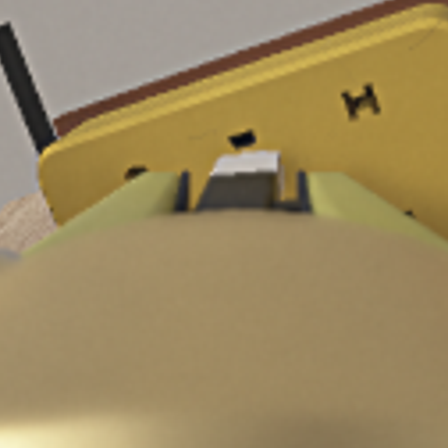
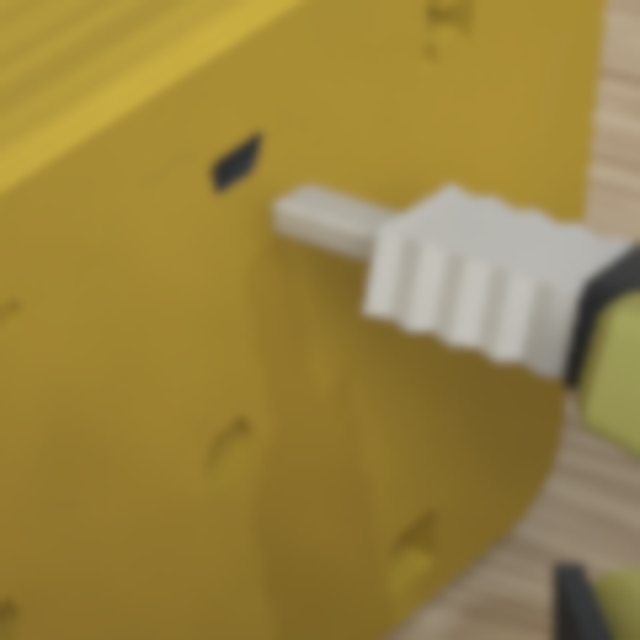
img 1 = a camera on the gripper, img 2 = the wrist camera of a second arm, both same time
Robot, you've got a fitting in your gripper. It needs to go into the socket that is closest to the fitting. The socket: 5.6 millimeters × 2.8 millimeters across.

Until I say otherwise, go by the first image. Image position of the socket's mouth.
(243, 140)
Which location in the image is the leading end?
(254, 157)
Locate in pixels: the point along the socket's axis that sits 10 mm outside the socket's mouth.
(230, 156)
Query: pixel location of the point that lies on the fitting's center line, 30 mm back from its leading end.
(239, 207)
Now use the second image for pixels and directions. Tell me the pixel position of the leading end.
(289, 208)
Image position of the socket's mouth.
(236, 165)
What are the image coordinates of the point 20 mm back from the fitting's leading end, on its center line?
(559, 297)
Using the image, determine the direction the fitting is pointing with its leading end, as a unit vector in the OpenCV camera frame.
[-0.86, -0.30, 0.41]
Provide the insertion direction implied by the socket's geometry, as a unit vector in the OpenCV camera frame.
[-0.77, -0.37, 0.52]
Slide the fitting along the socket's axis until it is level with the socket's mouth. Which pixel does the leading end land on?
(253, 192)
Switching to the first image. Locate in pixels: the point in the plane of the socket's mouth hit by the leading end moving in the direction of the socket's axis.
(258, 152)
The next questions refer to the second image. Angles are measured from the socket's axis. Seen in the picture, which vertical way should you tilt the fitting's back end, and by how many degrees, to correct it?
Down, 6°
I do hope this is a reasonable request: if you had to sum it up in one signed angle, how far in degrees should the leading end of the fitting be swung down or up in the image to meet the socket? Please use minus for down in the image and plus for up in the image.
+6°
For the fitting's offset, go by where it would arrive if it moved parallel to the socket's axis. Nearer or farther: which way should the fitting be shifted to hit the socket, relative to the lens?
Nearer
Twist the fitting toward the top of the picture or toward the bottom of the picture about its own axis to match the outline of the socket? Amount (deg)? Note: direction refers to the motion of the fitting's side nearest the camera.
Can't tell exactly from this view: somewhere between 7° up and 26° down. I'd look again from closer, or from another side.
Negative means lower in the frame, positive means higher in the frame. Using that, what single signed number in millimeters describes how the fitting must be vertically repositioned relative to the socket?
+1 mm
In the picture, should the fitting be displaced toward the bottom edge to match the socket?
No
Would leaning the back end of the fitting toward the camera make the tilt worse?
No
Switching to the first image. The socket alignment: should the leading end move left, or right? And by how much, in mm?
Left, 3 mm
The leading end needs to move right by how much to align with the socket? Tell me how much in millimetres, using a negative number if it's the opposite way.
-3
